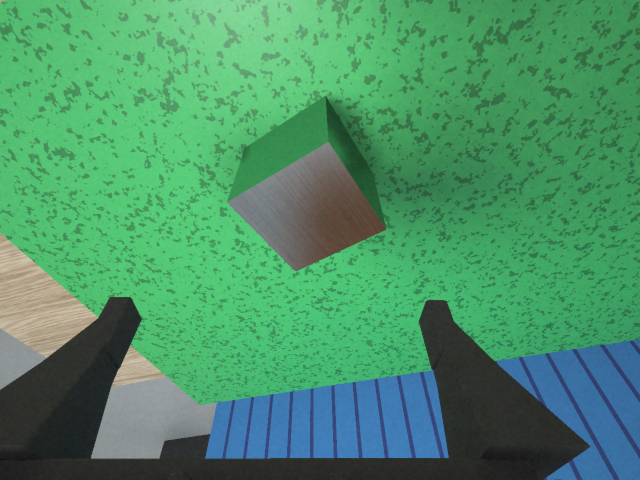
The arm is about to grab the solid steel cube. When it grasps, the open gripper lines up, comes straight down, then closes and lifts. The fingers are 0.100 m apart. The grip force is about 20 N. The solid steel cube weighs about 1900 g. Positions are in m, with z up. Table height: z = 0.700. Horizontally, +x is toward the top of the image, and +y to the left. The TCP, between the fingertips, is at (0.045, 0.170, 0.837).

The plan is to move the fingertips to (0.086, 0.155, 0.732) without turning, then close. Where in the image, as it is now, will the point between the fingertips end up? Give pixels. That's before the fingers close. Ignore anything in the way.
(320, 90)

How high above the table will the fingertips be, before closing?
0.032 m

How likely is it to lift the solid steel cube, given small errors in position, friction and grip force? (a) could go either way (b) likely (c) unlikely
c

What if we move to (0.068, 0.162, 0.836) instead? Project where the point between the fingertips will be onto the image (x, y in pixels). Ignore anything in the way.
(302, 260)

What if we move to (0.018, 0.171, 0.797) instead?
(289, 276)

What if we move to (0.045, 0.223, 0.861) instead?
(101, 372)

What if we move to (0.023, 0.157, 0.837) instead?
(318, 344)
